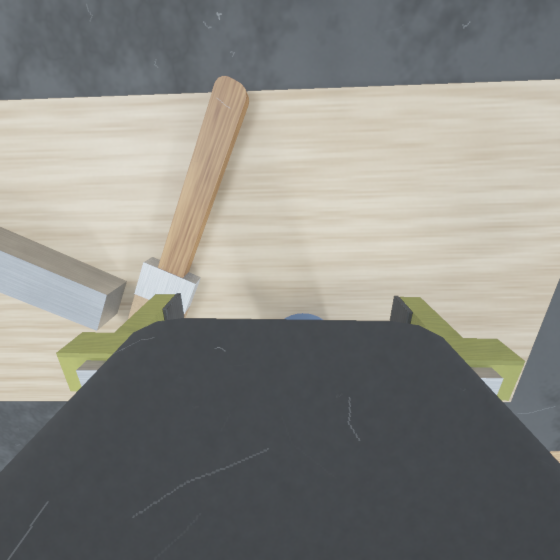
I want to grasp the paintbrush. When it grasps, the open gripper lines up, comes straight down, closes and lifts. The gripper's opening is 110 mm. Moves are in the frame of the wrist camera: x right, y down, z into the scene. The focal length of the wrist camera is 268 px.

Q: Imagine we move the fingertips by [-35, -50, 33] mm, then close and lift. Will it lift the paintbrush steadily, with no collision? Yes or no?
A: Yes
